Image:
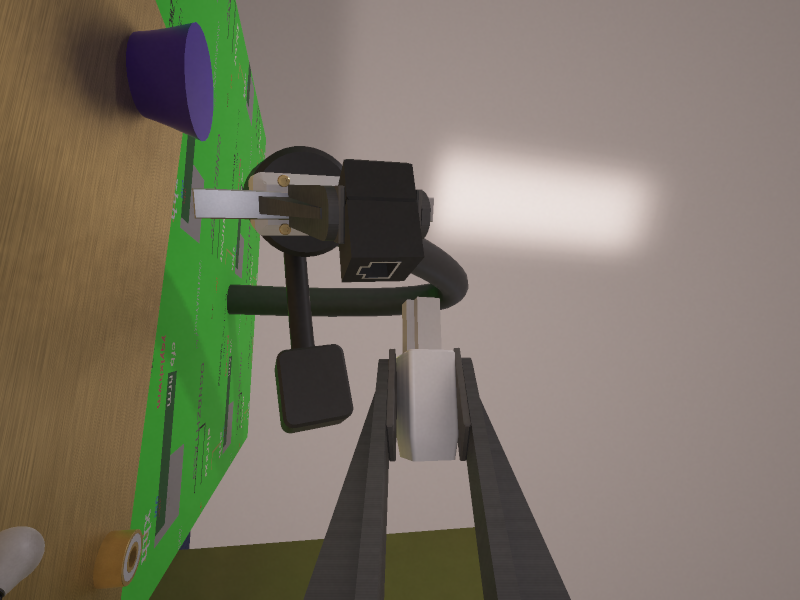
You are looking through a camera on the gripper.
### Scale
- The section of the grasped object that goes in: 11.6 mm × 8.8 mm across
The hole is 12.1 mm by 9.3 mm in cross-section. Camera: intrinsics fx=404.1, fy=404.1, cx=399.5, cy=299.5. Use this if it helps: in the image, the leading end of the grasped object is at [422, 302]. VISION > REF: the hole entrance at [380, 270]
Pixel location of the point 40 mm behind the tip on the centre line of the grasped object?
[426, 447]
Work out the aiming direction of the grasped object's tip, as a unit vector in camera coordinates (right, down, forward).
[-0.01, -0.96, 0.28]
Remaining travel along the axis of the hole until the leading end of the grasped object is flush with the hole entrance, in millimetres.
8.4 mm
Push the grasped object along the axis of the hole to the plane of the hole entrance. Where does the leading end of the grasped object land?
[418, 275]
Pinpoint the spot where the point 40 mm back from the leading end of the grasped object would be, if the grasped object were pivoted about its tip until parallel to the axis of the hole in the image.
[440, 446]
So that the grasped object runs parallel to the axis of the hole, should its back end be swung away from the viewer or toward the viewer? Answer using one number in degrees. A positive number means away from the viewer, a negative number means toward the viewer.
2
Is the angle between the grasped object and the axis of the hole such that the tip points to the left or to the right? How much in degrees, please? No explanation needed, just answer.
right, 5°
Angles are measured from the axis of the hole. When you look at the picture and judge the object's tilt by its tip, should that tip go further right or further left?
The tip should go further left.
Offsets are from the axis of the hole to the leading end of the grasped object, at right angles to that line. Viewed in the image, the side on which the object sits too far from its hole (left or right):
Right
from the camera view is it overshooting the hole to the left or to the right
to the right
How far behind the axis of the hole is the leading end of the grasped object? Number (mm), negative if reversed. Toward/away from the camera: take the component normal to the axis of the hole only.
8.3
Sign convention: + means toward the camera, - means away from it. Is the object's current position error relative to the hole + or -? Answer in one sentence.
The error is -.
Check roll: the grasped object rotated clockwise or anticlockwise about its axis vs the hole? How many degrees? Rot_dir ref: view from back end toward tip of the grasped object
anticlockwise, 1°
